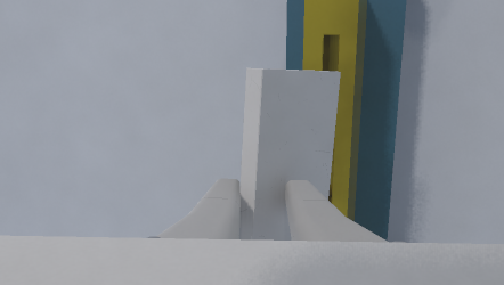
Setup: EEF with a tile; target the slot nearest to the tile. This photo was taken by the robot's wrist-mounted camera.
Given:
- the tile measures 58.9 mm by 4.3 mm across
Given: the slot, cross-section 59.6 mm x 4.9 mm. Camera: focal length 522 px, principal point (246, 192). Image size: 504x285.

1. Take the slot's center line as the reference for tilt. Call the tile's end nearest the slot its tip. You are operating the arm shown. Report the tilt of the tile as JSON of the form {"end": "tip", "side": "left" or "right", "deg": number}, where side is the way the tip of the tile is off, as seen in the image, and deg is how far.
{"end": "tip", "side": "right", "deg": 17.8}
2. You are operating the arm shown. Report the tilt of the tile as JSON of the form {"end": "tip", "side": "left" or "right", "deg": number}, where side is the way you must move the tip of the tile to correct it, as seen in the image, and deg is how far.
{"end": "tip", "side": "left", "deg": 17.8}
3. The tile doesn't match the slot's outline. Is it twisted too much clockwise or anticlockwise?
clockwise
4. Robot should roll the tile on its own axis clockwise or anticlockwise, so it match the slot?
anticlockwise
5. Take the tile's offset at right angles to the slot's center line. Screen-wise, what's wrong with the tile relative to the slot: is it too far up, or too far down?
It's too far down on the screen.
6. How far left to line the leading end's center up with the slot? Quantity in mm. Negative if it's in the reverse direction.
3.3
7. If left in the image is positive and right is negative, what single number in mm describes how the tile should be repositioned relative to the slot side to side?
+3.3 mm
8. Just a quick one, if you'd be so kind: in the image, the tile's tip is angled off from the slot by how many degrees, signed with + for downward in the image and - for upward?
+4.4°
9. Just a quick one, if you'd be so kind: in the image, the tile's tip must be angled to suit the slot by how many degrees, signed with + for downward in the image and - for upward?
-4.4°
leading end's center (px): (324, 174)
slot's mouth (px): (327, 125)
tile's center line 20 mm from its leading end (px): (291, 185)
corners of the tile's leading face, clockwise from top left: (326, 70), (341, 71), (321, 270), (309, 266)
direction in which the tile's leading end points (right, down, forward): [0.55, -0.17, 0.82]
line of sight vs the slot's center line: 12.1°
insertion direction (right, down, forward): [0.27, -0.29, 0.92]
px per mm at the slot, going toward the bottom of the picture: 2.9
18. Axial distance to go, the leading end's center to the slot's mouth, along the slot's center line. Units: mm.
Hard to tell from nearly end-on: roughly 24 to 43 mm. A side view would settle it.
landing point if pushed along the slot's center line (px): (335, 152)
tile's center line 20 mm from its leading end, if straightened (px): (313, 194)
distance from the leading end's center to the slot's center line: 9.6 mm
